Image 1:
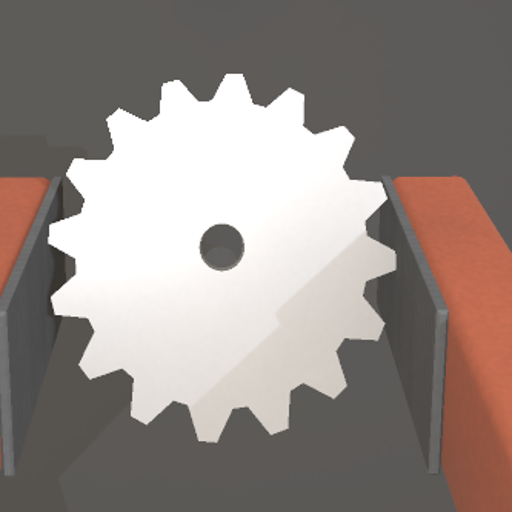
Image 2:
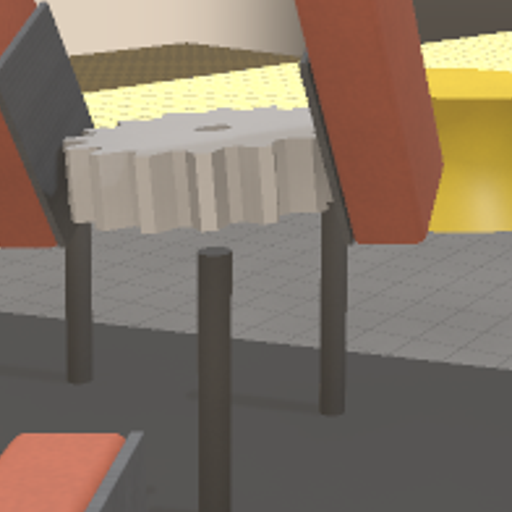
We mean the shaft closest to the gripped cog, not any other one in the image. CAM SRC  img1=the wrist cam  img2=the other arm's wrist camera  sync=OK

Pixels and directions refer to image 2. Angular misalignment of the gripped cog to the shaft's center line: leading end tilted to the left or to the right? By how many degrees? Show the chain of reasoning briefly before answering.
Leading end at (218, 198)
10 mm back along its center line: (213, 134)
If it were straight, that would be at (218, 134)
The difference has a component of 5.4 px to the left
At about 6.59 px/mm, that's 5.4 / 6.59 = 0.8 mm
Its rear end leans asin(0.8 / 10) = 5° that way, so its leading end points to the right
=> 5 deg right
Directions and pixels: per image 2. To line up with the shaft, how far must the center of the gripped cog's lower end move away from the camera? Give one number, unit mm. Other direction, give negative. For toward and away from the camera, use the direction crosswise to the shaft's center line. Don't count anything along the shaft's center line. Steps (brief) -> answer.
Leading end at (218, 198), shaft at (214, 251)
Gap along the axis ≈ 7.7 mm
Pushed straight on, it lands at (218, 246)
Its miss has a component of 4.8 px further from the camera
Scale that way ≈ 1.74 px/mm
Offset = 4.8 / 1.74 = 2.8 mm
=> -2.8
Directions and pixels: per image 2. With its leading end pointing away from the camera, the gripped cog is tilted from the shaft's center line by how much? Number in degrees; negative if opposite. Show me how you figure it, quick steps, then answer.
Leading end at (218, 198)
10 mm back along its center line: (213, 134)
If it were straight, that would be at (218, 134)
The difference has a component of 0.4 px further from the camera
At about 1.22 px/mm, that's 0.4 / 1.22 = 0.3 mm
Its rear end leans asin(0.3 / 10) = 2° that way, so its leading end points nearer to the camera
=> -2
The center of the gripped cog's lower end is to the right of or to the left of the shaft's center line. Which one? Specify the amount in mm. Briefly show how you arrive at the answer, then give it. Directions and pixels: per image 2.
Leading end at (218, 198), shaft at (214, 251)
Gap along the axis ≈ 7.7 mm
Pushed straight on, it lands at (218, 246)
Its miss has a component of 4.1 px to the right
Scale that way ≈ 6.55 px/mm
Offset = 4.1 / 6.55 = 0.6 mm
=> 0.6 mm right
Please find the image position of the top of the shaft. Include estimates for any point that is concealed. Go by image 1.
(220, 265)
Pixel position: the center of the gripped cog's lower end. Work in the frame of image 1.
(221, 245)
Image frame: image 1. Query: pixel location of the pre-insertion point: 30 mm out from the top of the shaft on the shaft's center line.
(242, 274)
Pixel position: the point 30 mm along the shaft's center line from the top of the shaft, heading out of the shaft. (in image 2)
(214, 57)
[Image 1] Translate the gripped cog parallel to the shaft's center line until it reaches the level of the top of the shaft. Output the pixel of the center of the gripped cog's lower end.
(217, 245)
